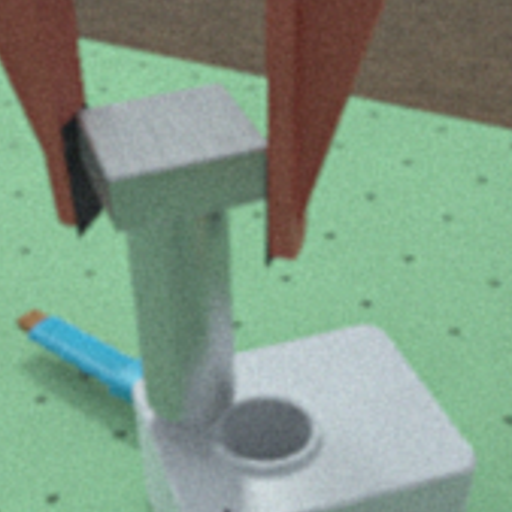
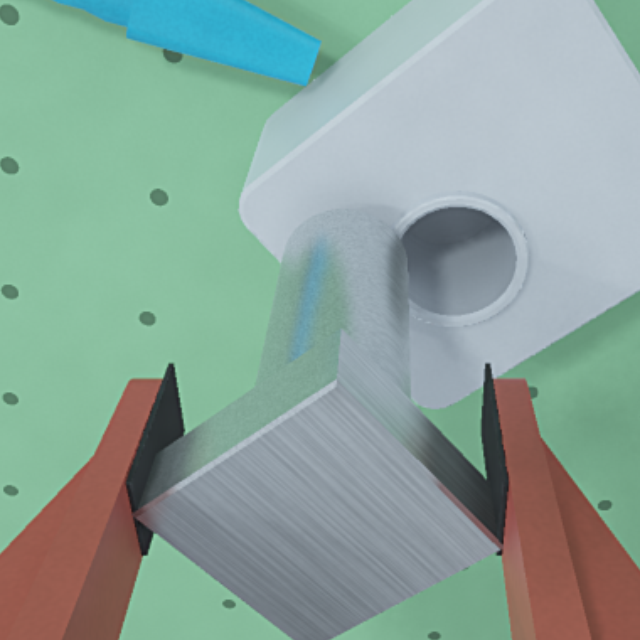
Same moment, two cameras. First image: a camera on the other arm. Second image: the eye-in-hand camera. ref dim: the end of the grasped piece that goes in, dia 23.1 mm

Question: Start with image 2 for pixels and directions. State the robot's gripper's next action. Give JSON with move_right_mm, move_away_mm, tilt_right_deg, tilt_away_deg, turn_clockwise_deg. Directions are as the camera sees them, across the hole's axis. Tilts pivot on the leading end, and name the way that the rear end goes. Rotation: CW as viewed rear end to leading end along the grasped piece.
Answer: {"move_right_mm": 20.6, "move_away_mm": 2.4, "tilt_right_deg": 0, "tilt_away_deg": 0, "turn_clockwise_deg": 0}
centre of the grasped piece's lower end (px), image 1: (191, 398)
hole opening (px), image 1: (265, 427)
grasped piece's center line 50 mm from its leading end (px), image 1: (176, 220)
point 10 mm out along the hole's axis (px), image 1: (265, 396)
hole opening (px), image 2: (455, 265)
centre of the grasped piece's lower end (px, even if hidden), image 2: (345, 261)
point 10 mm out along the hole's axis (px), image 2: (458, 291)
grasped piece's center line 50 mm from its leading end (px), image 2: (330, 428)
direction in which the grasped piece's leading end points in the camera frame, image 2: [0.00, -0.57, 0.82]
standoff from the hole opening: 2 mm
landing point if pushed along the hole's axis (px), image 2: (346, 255)
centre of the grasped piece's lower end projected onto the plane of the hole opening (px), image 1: (191, 406)
